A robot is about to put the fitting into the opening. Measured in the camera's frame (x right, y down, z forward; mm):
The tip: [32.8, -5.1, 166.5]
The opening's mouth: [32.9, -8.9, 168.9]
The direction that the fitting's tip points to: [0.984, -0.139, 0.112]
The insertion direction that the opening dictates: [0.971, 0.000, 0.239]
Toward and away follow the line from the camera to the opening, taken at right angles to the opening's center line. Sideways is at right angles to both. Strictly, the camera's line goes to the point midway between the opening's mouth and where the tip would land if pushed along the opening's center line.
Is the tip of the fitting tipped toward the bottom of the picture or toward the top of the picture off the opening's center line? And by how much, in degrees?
up, 8°
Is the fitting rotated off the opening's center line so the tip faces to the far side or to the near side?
near side
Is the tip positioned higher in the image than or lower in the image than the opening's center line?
lower
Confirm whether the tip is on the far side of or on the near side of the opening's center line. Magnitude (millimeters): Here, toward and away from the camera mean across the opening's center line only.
near side, 3 mm
